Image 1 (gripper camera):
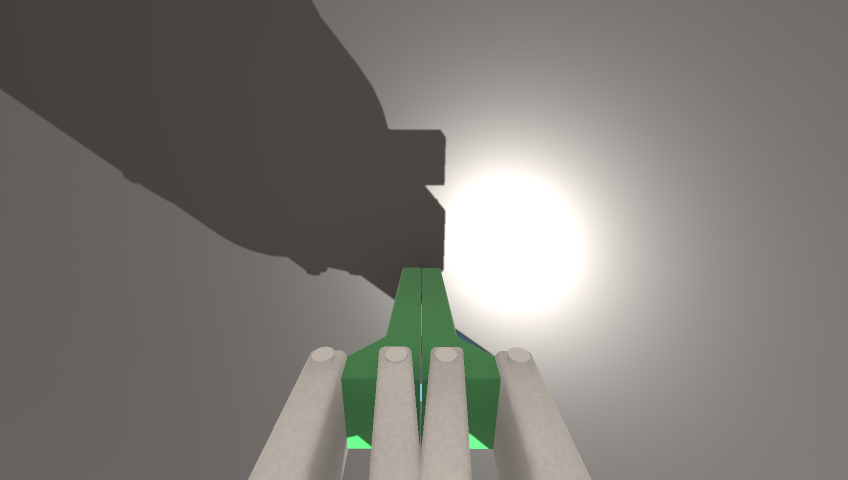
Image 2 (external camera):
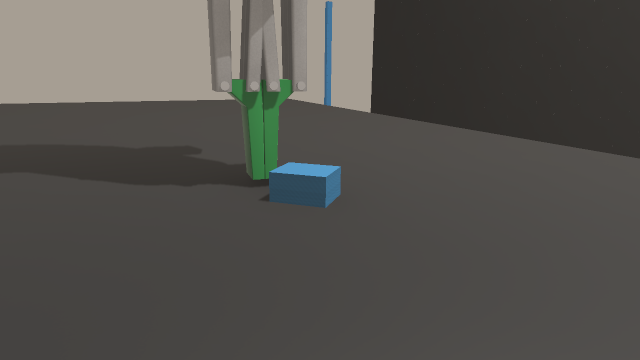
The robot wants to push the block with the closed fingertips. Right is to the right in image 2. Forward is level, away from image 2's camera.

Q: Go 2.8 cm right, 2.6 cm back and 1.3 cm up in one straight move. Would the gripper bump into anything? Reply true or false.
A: true
